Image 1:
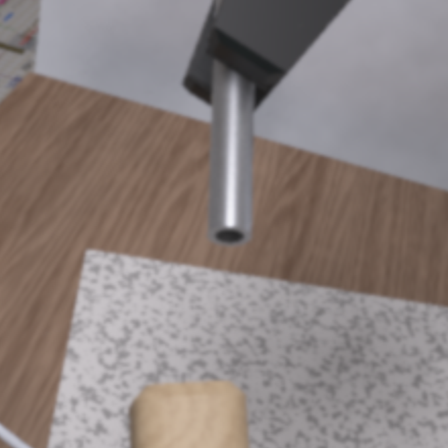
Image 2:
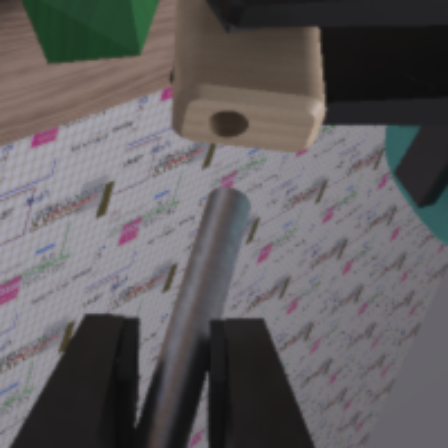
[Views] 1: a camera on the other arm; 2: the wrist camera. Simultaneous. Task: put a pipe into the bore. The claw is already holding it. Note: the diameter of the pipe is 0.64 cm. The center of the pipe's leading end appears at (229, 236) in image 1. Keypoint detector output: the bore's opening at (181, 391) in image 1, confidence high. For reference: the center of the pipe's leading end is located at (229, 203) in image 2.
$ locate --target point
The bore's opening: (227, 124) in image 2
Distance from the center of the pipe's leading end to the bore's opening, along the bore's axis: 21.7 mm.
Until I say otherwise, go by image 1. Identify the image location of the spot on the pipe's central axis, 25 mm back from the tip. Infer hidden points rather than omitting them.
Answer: (233, 91)
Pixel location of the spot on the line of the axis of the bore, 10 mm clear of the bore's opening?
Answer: (178, 318)
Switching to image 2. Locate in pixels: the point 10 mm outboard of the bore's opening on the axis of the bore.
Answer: (227, 173)
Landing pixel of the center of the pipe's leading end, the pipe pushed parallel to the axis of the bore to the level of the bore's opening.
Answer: (228, 90)
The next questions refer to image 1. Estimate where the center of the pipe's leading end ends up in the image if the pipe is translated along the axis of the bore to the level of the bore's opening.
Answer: (238, 389)
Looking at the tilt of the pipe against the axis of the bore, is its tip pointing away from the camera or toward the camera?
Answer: toward
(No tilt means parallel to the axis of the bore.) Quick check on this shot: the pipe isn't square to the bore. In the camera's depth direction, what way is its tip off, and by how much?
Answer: Toward the camera, 14°
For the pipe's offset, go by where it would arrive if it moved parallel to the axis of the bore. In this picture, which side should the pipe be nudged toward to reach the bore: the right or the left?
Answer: It should be nudged toward the left.
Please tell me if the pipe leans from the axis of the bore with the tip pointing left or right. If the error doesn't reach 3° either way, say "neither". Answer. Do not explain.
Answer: left
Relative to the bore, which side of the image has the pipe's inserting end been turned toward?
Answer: Left
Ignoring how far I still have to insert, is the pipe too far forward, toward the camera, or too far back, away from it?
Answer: It's too far back.
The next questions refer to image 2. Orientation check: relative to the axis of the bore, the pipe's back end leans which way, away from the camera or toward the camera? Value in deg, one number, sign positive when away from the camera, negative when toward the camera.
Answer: -9
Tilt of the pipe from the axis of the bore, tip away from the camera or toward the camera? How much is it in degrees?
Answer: away, 9°
